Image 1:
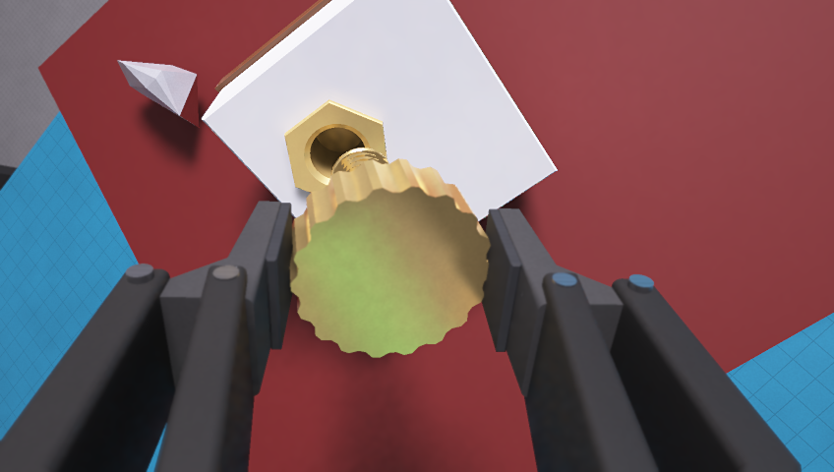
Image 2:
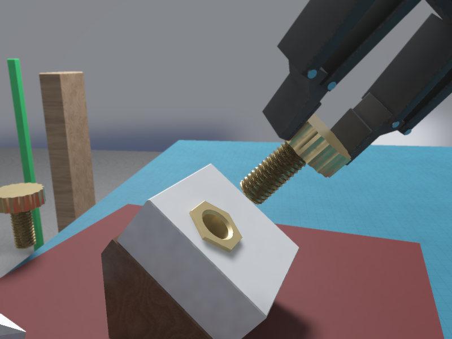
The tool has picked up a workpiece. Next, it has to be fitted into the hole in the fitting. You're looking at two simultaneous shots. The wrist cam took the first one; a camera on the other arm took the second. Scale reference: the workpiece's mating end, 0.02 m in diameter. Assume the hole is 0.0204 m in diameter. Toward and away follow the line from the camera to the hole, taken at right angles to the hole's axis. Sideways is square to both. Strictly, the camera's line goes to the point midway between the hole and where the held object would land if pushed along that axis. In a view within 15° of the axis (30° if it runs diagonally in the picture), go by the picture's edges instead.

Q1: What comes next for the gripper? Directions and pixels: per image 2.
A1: Tilt the workpiece's tail end 4.8° left and 4.5° closer to the camera, pivoting on its tip. Move the workpiece 1.8 mm left and 9.0 mm closer to the camera. Then guide it straight in.
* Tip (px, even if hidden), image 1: (361, 175)
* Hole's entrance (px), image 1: (338, 156)
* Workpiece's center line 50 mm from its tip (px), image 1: (387, 257)
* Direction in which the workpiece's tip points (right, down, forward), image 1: [-0.20, -0.50, 0.85]
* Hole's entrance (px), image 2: (217, 224)
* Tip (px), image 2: (250, 193)
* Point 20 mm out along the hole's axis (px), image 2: (236, 203)
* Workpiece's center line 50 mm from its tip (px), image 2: (309, 139)
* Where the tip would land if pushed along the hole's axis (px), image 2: (224, 220)
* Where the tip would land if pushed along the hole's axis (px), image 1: (360, 145)
